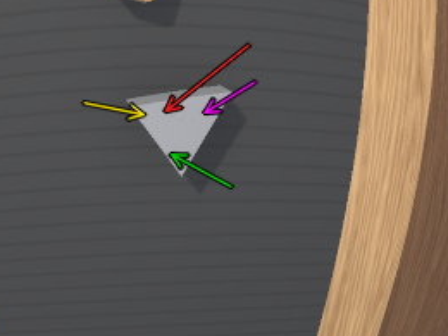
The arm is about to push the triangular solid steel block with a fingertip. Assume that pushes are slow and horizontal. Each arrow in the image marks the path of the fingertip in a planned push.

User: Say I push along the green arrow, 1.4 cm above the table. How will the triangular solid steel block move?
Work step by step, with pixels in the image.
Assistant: The push goes from (231, 186) to (172, 154).
In the image, it goes mostly left.
The center of mass is at (177, 120).
The push's line passes below the center of mass.
Pushing left, below the center of mass, turns it clockwise.
Answer: It slides, and turns clockwise by about 30° (seen from above).
